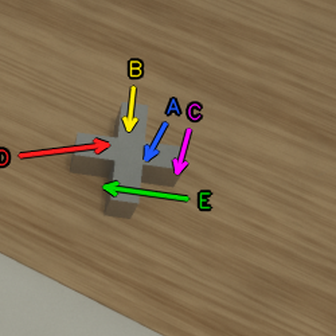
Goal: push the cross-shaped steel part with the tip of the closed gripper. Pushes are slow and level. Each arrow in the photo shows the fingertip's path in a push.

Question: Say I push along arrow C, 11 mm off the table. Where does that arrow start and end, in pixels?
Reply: From (188, 130) to (177, 172)

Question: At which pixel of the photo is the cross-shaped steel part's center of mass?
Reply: (126, 160)

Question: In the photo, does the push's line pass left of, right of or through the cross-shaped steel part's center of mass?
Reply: Right of it

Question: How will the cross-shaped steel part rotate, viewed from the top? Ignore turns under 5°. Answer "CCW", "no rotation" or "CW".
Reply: CW
